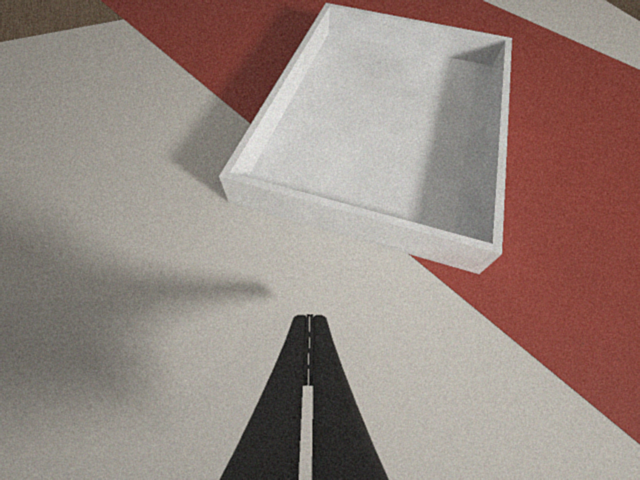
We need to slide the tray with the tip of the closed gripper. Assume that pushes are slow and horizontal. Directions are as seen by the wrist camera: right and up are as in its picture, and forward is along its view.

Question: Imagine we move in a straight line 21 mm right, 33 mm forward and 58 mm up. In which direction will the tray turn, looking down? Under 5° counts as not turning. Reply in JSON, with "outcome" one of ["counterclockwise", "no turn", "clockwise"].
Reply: {"outcome": "no turn"}

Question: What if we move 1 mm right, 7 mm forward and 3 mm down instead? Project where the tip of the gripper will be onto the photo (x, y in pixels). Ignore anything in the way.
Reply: [313, 321]

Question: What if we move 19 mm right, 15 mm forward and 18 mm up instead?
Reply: [352, 271]

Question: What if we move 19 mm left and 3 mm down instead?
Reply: [263, 325]

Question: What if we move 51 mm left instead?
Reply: [184, 318]

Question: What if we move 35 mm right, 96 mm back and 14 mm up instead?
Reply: [598, 400]

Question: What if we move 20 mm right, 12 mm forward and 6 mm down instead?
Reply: [355, 325]

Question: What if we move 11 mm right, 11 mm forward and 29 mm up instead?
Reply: [335, 246]
